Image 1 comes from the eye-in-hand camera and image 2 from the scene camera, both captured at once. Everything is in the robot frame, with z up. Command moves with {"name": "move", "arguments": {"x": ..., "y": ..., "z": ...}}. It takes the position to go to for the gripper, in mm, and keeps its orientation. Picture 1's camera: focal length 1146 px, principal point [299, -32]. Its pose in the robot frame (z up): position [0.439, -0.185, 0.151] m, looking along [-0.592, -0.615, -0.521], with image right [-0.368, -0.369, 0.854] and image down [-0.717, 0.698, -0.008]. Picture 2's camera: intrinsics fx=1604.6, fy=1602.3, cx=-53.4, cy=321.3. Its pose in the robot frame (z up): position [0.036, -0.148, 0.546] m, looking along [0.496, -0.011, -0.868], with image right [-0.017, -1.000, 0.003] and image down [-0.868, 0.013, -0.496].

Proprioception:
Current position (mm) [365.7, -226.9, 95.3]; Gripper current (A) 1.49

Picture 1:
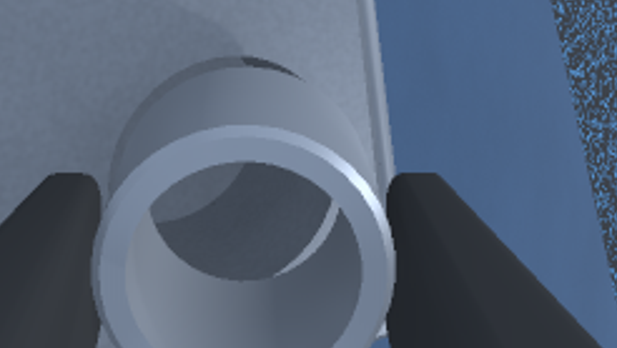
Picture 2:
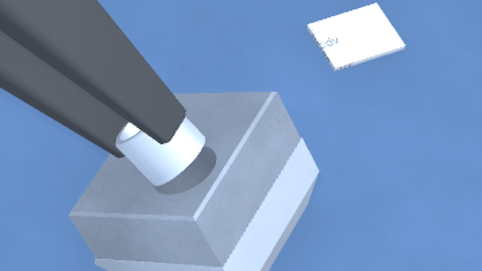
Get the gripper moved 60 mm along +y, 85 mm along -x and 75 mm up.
{"name": "move", "arguments": {"x": 280.7, "y": -166.9, "z": 170.3}}
